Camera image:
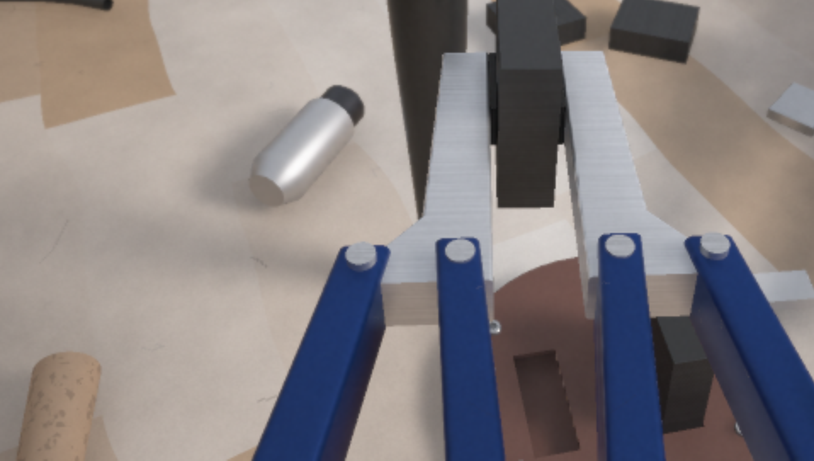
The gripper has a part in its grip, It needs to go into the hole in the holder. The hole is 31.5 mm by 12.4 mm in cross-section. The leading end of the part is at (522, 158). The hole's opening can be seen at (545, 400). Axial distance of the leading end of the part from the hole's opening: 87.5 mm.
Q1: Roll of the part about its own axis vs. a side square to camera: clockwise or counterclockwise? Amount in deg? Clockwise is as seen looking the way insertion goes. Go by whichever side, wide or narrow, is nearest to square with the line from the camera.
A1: Counterclockwise, 4 degrees

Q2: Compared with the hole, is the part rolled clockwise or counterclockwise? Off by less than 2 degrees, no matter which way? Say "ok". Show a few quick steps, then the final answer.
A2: Across its bottom, its midline runs from (495, 158) to (548, 158)
Matched to the hole, that would run from (495, 161) to (548, 155)
So it's rolled about 8° clockwise
=> Clockwise

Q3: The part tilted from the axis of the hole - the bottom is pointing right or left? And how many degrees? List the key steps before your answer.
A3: Bottom at (522, 158)
30 mm back along its center line: (526, 45)
If it were straight, that would be at (524, 45)
The difference has a component of 2.3 px right
At about 5.01 px/mm, that's 2.3 / 5.01 = 0.5 mm
Its upper end leans asin(0.5 / 30) = 1° that way, so its bottom points left
=> Left, 1 degree
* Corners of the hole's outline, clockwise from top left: (512, 356), (554, 349), (580, 449), (534, 458)
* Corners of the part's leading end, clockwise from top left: (494, 114), (544, 114), (553, 208), (496, 209)
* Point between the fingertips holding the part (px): (523, 71)
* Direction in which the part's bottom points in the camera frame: [-0.05, 0.83, 0.56]
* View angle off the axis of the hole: 34 degrees
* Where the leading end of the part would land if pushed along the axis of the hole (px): (517, 398)
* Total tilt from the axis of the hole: 1 degree
